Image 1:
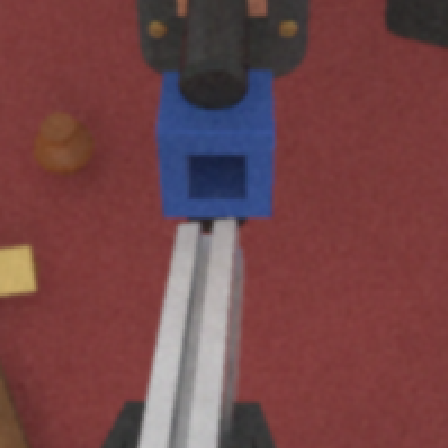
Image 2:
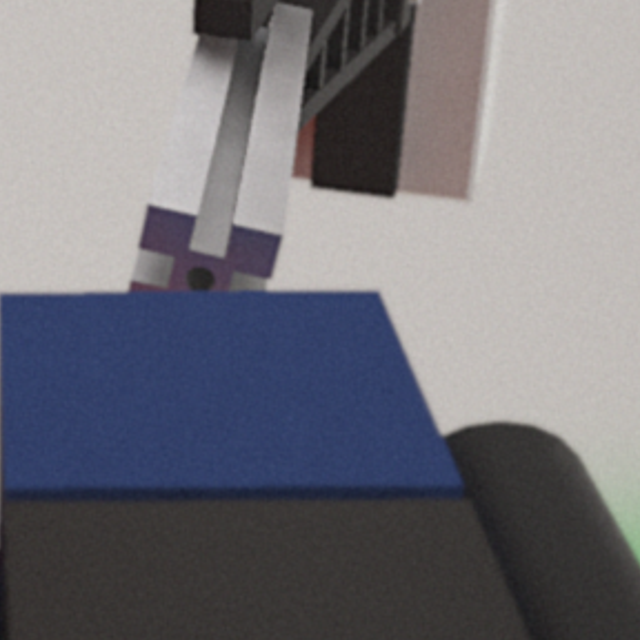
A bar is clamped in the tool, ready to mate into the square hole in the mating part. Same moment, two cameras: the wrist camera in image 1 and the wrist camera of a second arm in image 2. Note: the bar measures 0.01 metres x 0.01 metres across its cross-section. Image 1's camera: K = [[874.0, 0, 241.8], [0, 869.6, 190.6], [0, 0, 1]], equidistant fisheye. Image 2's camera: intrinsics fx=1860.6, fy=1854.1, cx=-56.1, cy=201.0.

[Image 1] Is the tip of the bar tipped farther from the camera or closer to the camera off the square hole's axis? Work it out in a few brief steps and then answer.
If it were straight, the bar would be seen about 45° from end-on
It's seen about 34° from end-on
Its tail end leans 45 - 34 = 11° closer to the camera, so its tip points farther from the camera
Answer: farther
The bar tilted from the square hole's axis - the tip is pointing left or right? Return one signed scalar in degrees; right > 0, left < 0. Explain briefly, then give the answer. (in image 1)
Tip at (212, 245)
30 mm back along its center line: (199, 356)
If it were straight, that would be at (207, 383)
The difference has a component of 9.1 px left
At about 6.65 px/mm, that's 9.1 / 6.65 = 1.4 mm
Its tail end leans asin(1.4 / 30) = 3° that way, so its tip points right
Answer: 3
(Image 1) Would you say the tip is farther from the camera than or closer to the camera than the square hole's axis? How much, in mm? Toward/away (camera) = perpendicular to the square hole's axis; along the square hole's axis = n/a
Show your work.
Image 1: tip at (212, 245), square hole at (216, 177)
Image 2: tip at (200, 279), square hole at (179, 448)
Let g be the gap along the axis, d the offset away from image 1's camera, and s the offset to the right in image 1
s ≈ -0.3 mm
In image 1 it looks 12.0 mm out along the axis: 0.66 g + 0.75 d = 12.0
In image 2 it looks 3.8 mm across the axis (right is positive): -0.99 d + 0.15 s = 3.8
Solving: g = 22.6 mm, d = -3.9 mm
Answer: 3.9 mm closer
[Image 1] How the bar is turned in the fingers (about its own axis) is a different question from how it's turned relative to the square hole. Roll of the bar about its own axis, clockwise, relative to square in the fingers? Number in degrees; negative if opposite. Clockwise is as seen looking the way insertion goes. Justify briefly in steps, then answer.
Across its tip, its midline runs from (184, 248) to (240, 241)
Square in the fingers, that would run from (183, 244) to (240, 245)
So it's rolled about 9° counterclockwise
Answer: -9
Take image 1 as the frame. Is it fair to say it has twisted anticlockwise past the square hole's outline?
Yes
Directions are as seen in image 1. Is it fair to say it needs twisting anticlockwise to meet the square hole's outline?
No
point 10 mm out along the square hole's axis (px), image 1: (215, 211)
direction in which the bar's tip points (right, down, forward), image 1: [0.04, -0.50, 0.86]
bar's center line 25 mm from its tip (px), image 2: (227, 155)
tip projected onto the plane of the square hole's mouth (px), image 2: (242, 449)
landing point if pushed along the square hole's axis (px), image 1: (215, 162)
